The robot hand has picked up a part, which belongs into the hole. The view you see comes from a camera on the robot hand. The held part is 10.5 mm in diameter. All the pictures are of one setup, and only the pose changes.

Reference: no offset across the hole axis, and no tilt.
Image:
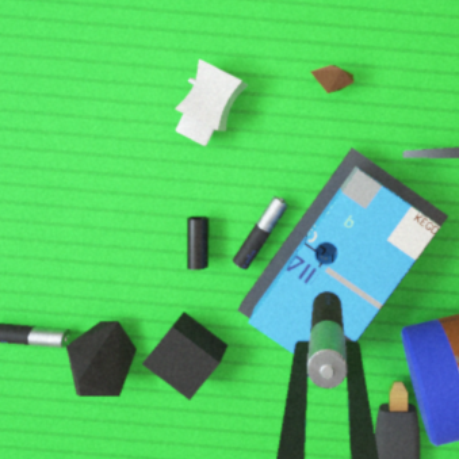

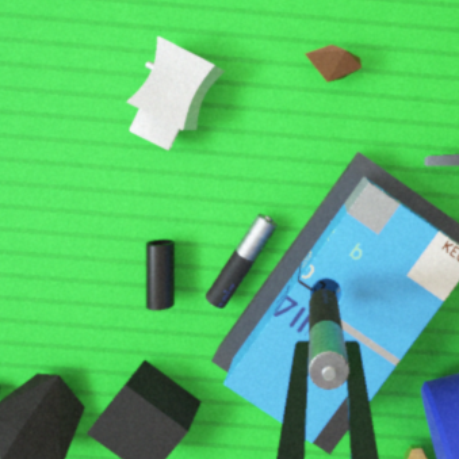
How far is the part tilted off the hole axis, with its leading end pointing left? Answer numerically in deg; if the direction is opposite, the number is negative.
1.6
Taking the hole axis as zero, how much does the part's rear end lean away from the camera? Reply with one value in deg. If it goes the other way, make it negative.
1.3
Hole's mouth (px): (327, 293)

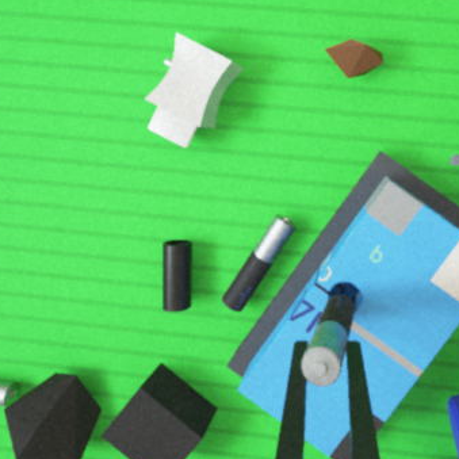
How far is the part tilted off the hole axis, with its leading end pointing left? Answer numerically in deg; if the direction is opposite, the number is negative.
-5.1
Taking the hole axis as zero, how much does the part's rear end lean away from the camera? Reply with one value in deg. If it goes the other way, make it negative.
-1.0
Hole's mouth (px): (345, 298)

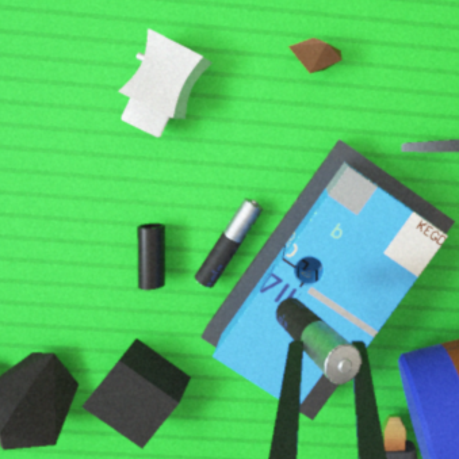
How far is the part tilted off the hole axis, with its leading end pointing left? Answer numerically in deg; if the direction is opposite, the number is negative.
20.8
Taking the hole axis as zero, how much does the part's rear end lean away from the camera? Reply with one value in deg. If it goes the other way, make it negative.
-5.1
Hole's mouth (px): (309, 270)

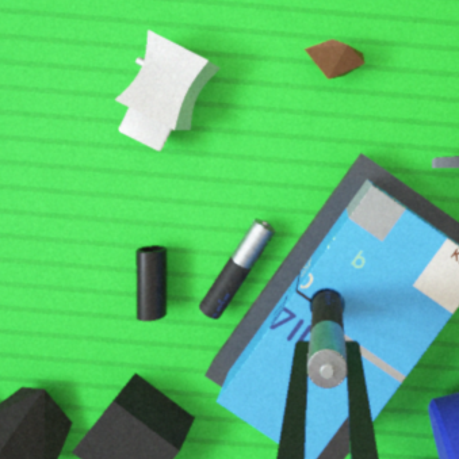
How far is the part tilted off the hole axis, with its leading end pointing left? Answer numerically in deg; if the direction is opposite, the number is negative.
0.0
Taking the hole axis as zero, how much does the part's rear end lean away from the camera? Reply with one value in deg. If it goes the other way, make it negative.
0.0
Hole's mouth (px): (327, 305)

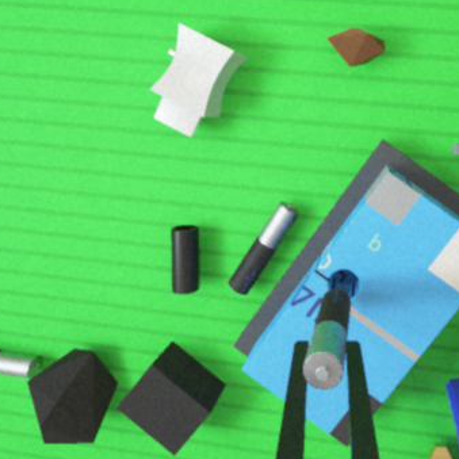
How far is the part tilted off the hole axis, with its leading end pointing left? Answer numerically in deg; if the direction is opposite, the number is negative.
0.0
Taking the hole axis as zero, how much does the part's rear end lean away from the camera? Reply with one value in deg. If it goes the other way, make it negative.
0.0
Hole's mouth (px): (344, 285)

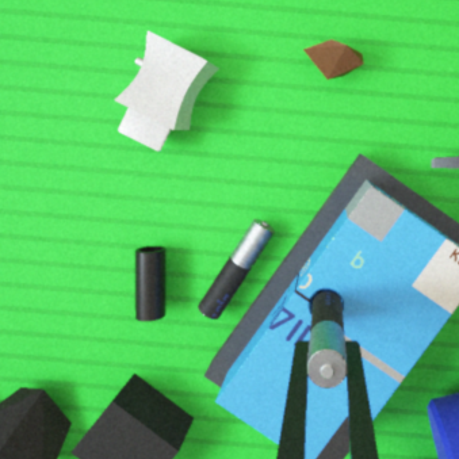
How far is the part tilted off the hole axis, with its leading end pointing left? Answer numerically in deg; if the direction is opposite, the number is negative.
0.0
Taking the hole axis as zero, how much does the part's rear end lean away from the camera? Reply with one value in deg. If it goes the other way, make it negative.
-0.1
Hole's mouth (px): (326, 305)

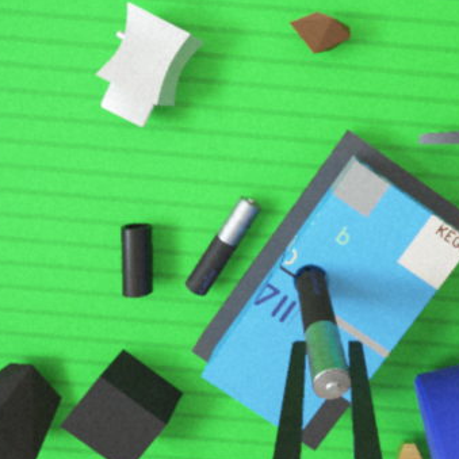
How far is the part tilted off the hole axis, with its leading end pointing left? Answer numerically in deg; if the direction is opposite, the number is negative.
10.4
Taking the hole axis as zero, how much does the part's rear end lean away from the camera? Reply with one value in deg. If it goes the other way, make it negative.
14.8
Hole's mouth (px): (311, 281)
